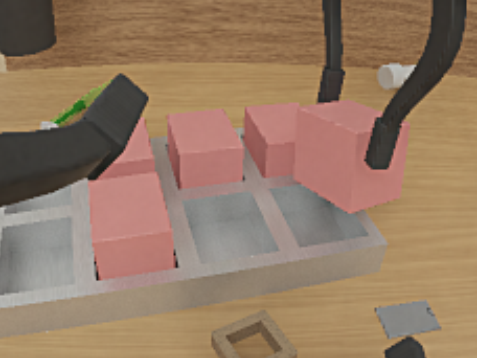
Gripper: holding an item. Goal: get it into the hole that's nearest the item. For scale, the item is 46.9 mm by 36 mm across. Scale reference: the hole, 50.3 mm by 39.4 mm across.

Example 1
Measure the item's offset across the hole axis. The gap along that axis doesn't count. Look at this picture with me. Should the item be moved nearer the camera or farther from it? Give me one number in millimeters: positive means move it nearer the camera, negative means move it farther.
+8 mm

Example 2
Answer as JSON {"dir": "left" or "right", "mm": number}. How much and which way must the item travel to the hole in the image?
{"dir": "left", "mm": 13}

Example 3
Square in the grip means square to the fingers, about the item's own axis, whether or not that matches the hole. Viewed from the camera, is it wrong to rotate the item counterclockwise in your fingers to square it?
Yes

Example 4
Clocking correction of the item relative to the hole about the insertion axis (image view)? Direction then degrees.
CW 14 deg

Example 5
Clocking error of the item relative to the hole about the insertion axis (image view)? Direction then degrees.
CCW 14 deg

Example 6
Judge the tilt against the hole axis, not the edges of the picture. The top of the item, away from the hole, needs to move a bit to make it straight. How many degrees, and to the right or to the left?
5° to the right

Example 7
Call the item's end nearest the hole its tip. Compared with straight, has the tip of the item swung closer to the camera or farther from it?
closer

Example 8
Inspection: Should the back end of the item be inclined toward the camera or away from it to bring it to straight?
The back end should be inclined 10° toward the camera.
